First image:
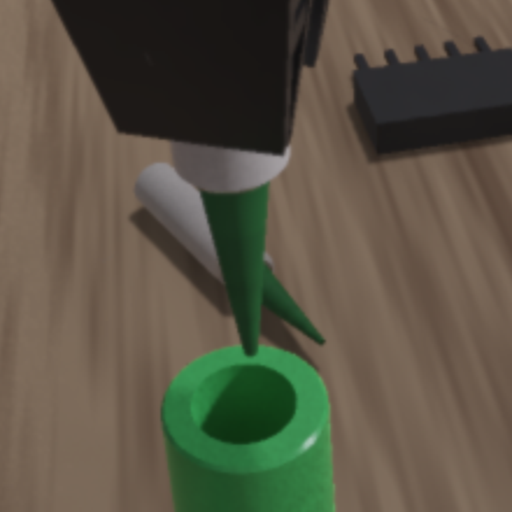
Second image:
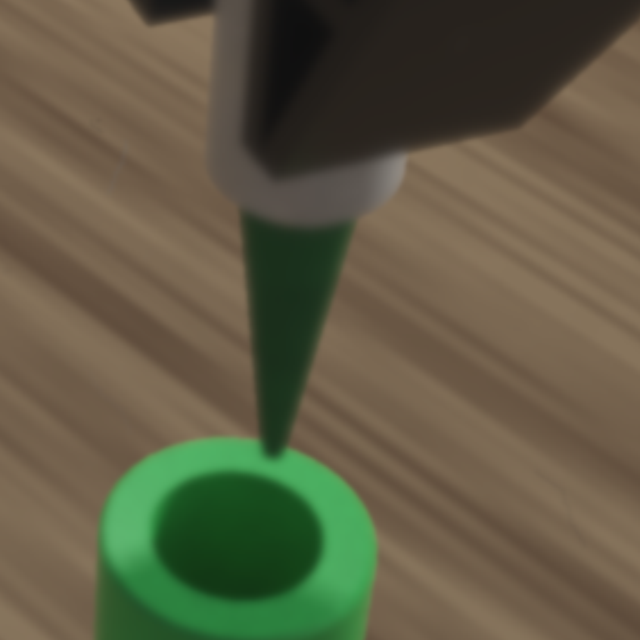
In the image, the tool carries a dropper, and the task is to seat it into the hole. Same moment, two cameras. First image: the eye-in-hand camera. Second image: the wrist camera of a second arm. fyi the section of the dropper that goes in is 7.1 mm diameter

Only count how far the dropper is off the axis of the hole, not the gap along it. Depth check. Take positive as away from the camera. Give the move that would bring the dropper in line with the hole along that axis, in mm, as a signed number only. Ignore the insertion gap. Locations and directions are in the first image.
+1.2
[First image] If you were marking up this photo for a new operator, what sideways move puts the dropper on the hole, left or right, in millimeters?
Left, 1.2 mm
